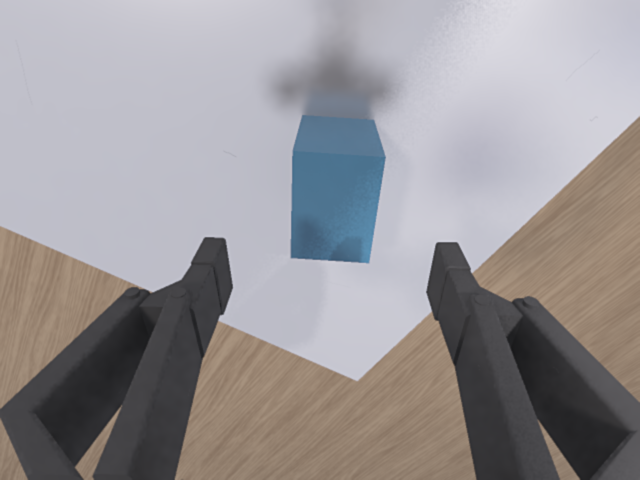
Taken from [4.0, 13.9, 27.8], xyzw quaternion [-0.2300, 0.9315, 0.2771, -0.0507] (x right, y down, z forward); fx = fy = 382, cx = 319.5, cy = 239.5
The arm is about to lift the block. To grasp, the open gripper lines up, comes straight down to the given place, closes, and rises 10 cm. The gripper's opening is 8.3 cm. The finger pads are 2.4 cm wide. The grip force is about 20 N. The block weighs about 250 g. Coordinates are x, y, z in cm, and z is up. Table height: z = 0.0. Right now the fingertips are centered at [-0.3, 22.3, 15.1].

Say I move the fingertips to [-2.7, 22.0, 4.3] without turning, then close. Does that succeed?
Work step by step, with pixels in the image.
Open fingertips: [302, 178] and [428, 180]
Their height above the table: 4.3 cm
Way in: a finger hits the block at [291, 179].
Answer: No.
